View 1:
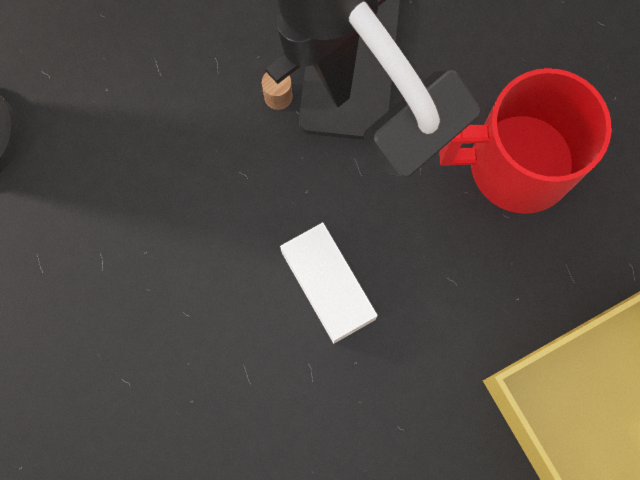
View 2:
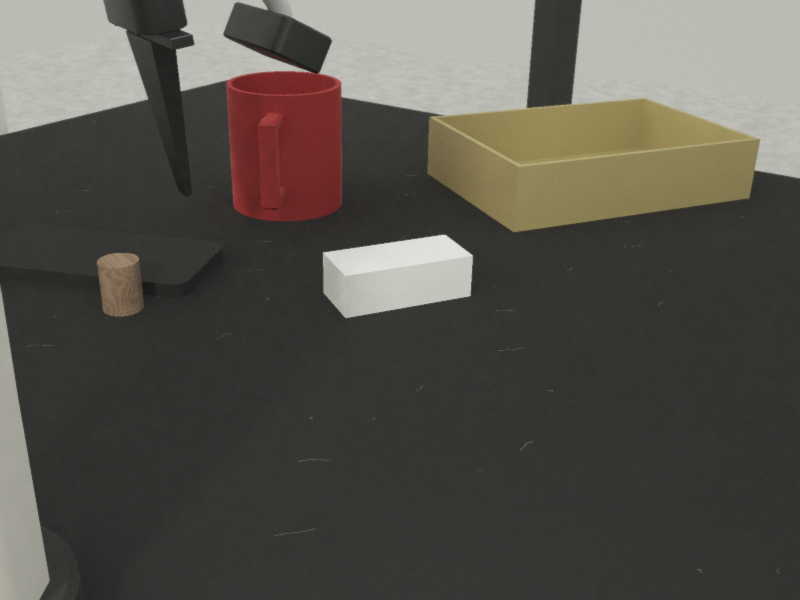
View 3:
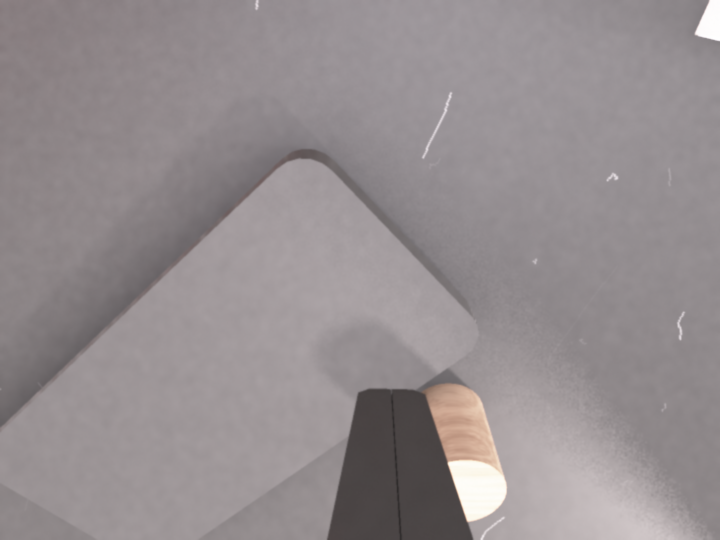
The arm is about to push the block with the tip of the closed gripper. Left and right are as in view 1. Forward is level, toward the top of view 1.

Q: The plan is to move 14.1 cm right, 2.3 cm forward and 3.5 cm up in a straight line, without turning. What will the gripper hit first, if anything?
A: Nothing
